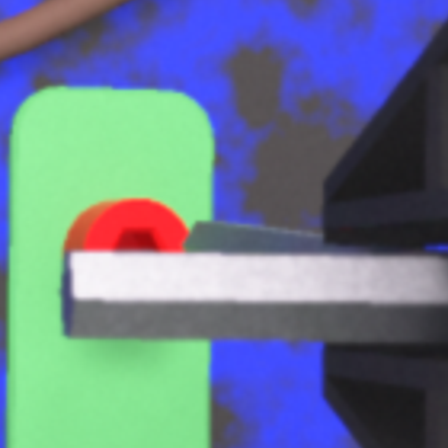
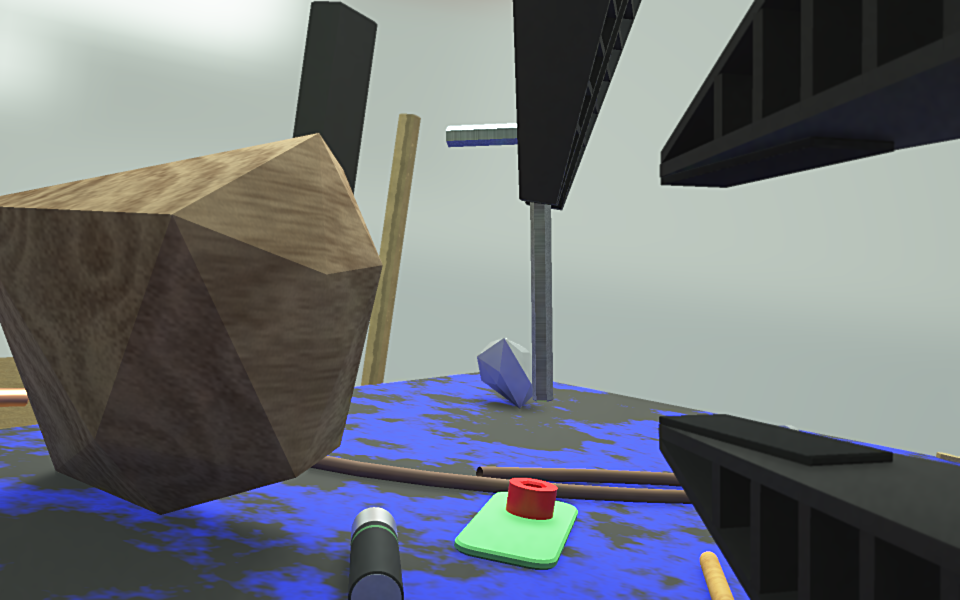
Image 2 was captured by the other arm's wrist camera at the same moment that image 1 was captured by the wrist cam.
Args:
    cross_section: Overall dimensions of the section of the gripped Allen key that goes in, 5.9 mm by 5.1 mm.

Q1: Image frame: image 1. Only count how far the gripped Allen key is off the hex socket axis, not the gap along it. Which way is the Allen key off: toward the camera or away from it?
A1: Toward the camera, 1.1 mm.

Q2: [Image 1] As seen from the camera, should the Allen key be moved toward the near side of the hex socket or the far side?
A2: far

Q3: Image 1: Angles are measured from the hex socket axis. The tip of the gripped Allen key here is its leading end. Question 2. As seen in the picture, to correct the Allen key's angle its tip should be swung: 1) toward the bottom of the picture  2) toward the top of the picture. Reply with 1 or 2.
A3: 1

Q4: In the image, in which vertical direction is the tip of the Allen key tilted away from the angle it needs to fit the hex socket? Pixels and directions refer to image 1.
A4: Up

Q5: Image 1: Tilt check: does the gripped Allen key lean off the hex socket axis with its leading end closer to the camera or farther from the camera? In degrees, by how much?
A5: Farther, 9°
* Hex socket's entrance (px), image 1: (139, 256)
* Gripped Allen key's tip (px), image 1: (208, 245)
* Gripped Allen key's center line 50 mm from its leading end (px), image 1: (360, 275)
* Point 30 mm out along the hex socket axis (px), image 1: (242, 260)
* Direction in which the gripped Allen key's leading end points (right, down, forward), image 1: [-0.10, -0.07, 0.99]
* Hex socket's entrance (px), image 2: (533, 484)
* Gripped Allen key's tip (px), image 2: (542, 400)
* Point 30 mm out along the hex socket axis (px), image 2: (549, 379)
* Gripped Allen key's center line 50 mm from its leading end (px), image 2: (540, 223)
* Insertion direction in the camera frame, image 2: [-0.14, 0.99, 0.04]
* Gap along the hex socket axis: 23.7 mm
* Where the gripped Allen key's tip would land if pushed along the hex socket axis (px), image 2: (530, 482)
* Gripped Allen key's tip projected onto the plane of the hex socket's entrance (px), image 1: (130, 244)
